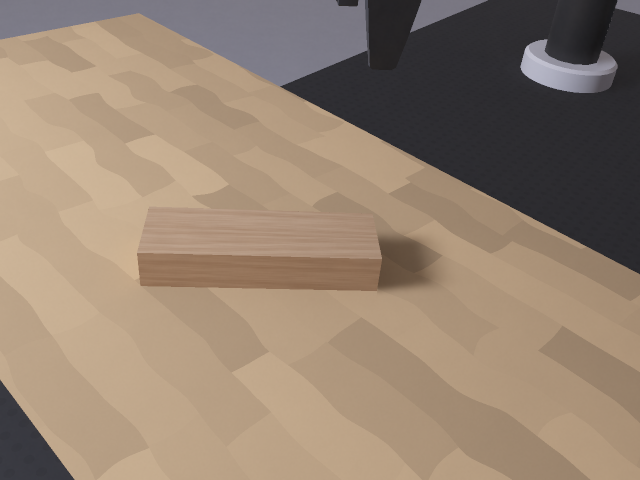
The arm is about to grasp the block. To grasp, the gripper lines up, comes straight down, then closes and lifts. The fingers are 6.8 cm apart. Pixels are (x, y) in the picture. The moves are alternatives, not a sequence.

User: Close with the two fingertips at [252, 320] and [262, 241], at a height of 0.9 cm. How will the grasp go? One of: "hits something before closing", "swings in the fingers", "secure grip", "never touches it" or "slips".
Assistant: hits something before closing

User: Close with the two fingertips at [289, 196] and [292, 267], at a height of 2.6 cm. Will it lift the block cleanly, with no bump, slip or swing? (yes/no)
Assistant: no

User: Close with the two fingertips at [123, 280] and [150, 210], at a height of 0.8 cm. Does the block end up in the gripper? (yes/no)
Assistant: no

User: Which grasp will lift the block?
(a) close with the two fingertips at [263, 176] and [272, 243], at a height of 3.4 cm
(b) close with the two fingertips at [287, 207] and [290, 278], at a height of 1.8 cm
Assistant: (b)

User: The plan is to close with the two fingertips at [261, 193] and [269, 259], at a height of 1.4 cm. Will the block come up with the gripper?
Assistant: No

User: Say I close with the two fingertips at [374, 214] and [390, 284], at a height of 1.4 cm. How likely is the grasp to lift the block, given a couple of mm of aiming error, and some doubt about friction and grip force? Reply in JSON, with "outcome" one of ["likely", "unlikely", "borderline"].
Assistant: {"outcome": "borderline"}
